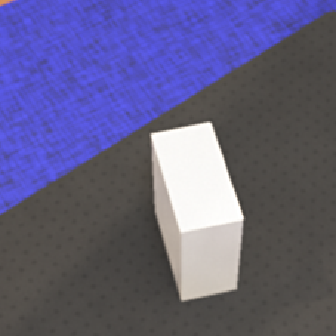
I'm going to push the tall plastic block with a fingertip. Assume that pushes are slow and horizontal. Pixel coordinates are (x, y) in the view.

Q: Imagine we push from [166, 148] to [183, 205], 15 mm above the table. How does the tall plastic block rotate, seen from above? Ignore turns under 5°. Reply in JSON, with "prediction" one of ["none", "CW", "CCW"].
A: {"prediction": "none"}
